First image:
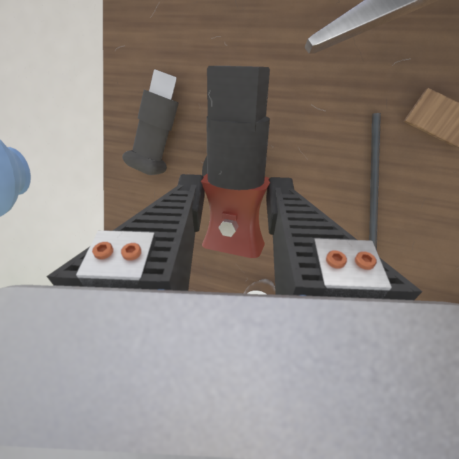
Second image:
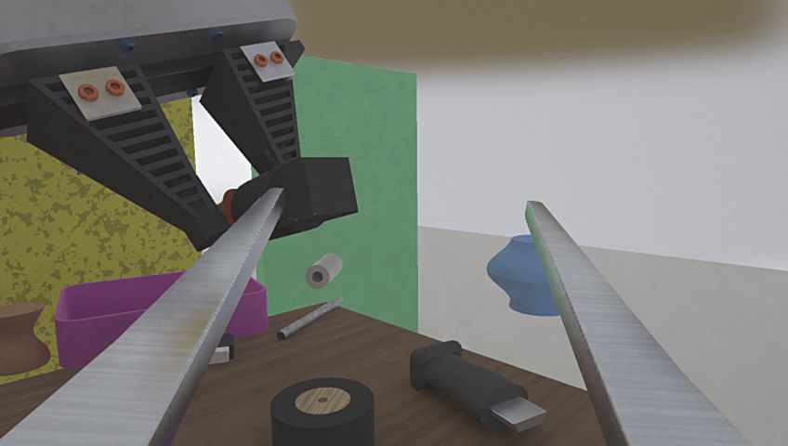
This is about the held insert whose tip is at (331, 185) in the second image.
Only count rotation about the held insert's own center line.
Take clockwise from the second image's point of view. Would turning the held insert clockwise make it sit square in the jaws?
no
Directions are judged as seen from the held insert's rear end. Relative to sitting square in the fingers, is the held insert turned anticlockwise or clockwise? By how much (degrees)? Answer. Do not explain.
17° anticlockwise
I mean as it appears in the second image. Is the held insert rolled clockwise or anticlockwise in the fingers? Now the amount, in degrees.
17° clockwise
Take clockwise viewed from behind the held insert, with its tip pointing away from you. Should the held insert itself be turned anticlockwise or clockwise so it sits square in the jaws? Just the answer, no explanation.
clockwise
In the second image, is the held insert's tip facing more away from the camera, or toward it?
toward
